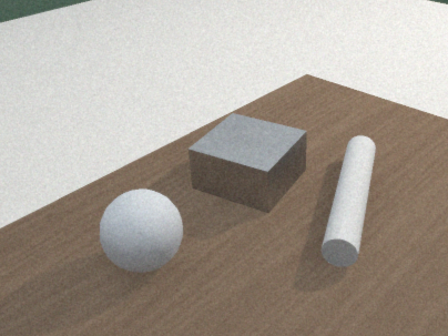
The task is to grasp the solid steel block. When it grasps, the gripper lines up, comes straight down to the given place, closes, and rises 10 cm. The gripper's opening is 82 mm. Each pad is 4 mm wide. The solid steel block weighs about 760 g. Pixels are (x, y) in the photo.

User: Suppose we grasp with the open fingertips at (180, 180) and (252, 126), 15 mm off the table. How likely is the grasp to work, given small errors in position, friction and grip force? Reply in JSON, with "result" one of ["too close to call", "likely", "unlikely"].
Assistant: {"result": "too close to call"}
